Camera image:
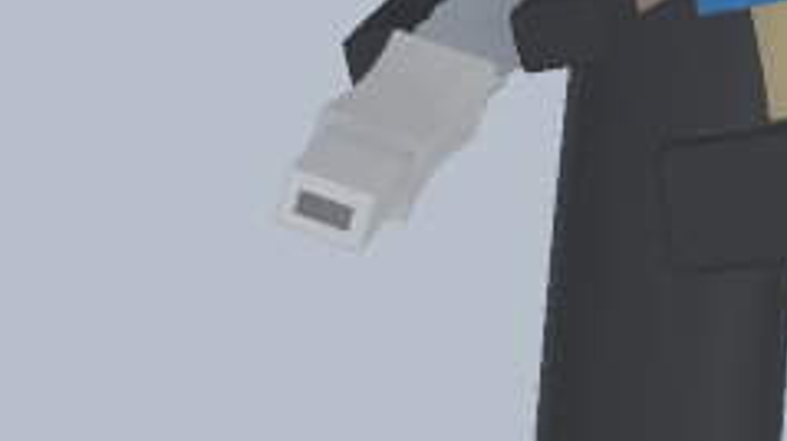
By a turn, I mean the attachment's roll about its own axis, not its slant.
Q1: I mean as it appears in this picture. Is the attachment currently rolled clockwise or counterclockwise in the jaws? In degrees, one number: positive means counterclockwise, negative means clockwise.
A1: -29

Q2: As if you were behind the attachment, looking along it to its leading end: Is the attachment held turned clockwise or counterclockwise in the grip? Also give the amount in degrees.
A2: counterclockwise, 29°
